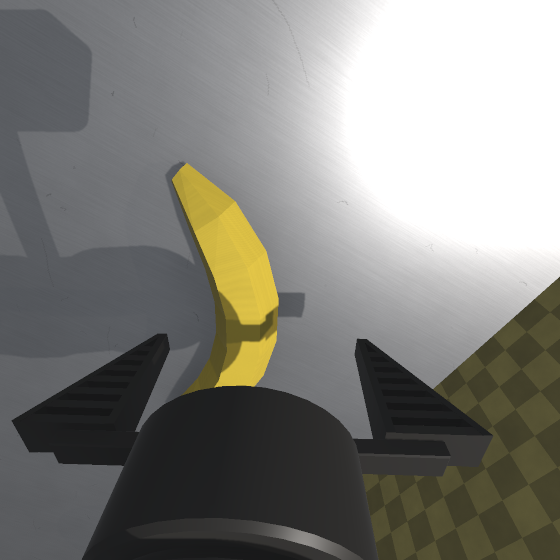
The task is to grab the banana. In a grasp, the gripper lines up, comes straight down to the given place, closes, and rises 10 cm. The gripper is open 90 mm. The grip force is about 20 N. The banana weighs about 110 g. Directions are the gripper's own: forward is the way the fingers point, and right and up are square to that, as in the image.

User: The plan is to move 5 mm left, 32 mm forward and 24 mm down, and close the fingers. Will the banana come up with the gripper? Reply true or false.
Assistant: true

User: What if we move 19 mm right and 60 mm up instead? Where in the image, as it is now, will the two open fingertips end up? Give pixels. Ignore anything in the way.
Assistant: (194, 224) and (423, 229)

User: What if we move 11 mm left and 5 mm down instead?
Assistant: (148, 348) and (331, 353)

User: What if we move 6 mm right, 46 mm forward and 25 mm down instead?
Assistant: (206, 326) and (348, 329)

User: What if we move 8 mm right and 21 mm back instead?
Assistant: (170, 374) and (382, 380)
